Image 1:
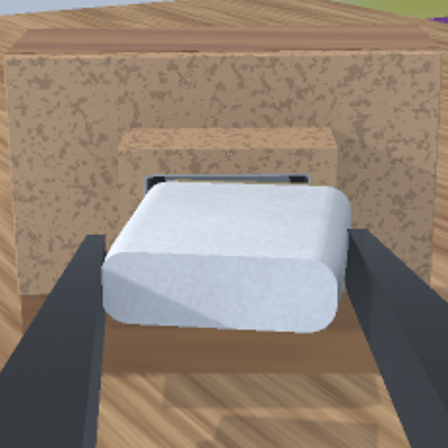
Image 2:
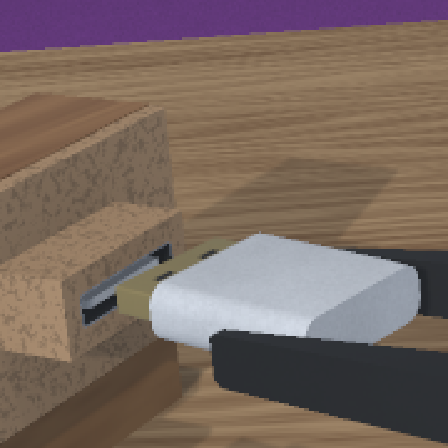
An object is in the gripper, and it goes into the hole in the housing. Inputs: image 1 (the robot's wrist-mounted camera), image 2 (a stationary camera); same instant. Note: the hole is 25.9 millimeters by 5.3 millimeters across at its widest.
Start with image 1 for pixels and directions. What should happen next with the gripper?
Swing the object's back end 8° right, pivoting on its tip. Shift the object 4.2 mm left and 0.6 mm farther from the camera. Then slide it straight in.
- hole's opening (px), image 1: (227, 192)
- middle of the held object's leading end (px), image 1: (254, 196)
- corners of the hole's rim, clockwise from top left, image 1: (146, 176), (308, 175), (307, 207), (147, 208)
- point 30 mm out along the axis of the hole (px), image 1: (228, 252)
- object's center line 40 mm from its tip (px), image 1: (219, 285)
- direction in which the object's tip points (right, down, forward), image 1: [0.18, -0.33, 0.93]
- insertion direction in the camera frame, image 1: [0.04, -0.33, 0.94]
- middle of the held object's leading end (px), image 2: (167, 274)
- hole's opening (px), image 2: (128, 283)
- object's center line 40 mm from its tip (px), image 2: (352, 317)
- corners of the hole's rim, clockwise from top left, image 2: (80, 296), (169, 242), (172, 270), (84, 326)
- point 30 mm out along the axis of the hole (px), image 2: (277, 305)
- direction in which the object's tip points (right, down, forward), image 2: [-0.79, -0.11, 0.61]
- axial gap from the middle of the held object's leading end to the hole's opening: 5.5 mm
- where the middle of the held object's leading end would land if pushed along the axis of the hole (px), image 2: (141, 270)
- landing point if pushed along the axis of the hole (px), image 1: (253, 187)
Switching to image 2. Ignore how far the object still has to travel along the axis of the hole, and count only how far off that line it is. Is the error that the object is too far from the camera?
Yes
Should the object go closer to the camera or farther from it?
Closer
